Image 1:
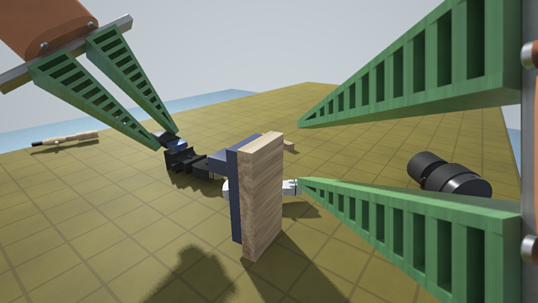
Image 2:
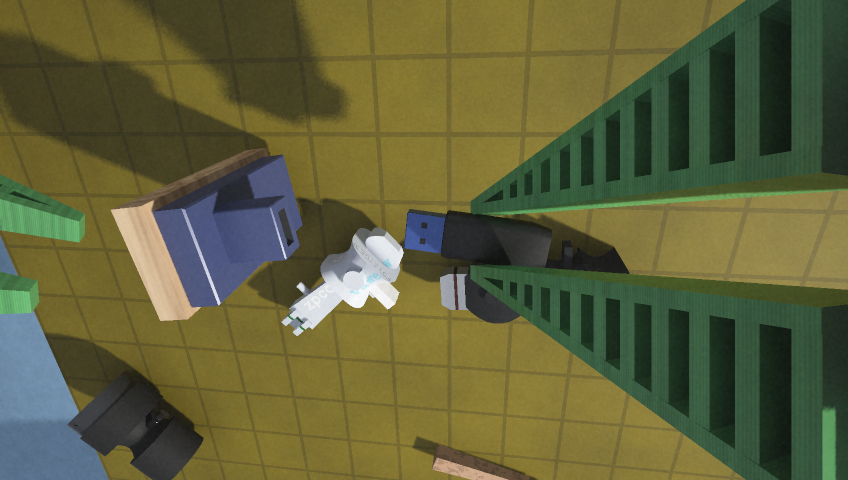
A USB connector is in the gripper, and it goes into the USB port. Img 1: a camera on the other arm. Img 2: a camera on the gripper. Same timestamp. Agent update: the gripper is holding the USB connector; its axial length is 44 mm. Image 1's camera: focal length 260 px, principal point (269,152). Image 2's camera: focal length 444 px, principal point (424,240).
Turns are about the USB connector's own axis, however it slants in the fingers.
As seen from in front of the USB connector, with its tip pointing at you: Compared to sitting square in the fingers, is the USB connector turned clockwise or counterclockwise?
clockwise

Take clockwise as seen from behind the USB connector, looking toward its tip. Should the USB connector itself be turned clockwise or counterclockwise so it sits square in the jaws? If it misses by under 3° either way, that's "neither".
clockwise

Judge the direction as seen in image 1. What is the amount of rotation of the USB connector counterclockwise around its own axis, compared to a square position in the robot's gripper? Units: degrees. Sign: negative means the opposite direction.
-21

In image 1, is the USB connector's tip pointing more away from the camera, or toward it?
toward
